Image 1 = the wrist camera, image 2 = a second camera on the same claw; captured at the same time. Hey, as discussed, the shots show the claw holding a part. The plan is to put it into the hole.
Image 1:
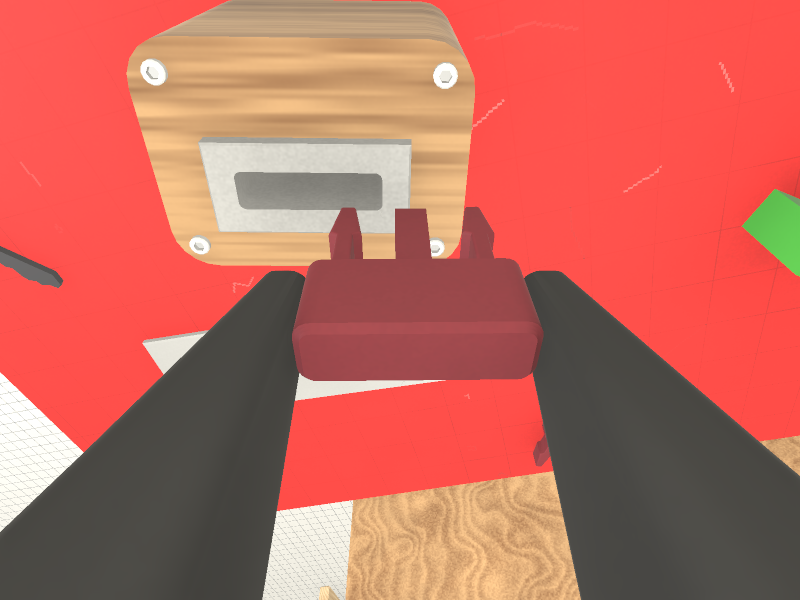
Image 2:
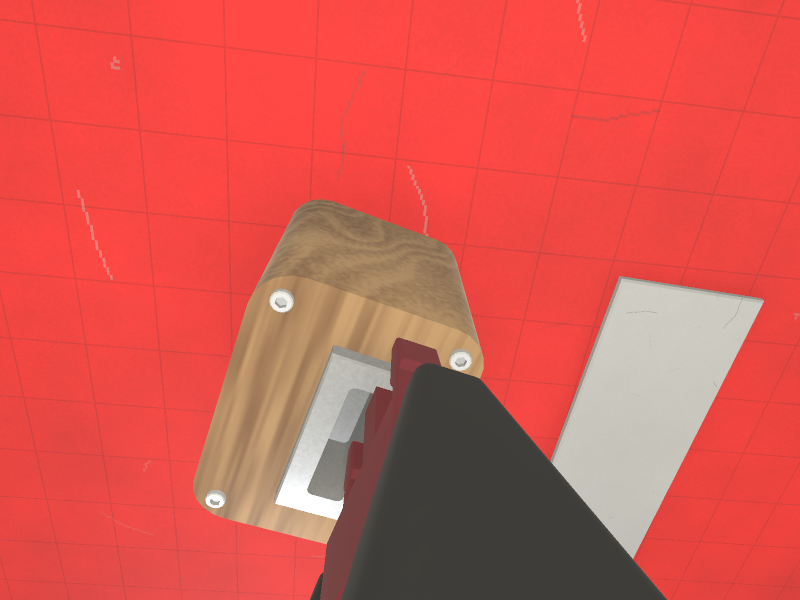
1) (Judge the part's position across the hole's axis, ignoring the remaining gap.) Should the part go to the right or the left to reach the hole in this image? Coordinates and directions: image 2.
The left
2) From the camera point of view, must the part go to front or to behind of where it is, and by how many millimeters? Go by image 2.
To behind, 18 mm
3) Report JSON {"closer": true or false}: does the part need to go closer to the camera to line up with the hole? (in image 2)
{"closer": false}
